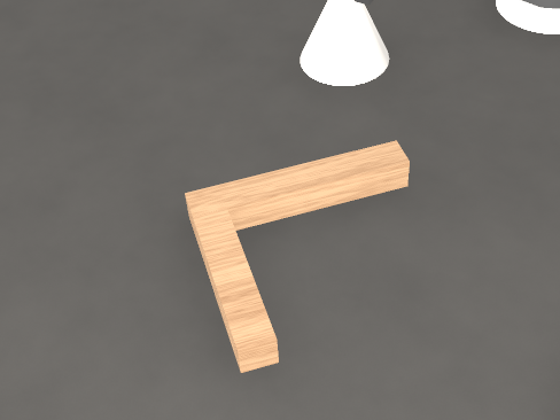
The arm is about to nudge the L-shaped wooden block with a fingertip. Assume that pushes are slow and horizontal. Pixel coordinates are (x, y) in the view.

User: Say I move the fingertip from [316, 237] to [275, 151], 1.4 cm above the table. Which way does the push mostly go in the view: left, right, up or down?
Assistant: up

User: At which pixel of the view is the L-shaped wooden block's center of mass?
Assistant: [272, 228]

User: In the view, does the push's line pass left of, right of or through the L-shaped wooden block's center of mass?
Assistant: Right of it

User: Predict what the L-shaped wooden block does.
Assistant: It slides, and turns counterclockwise by about 20° (seen from above).
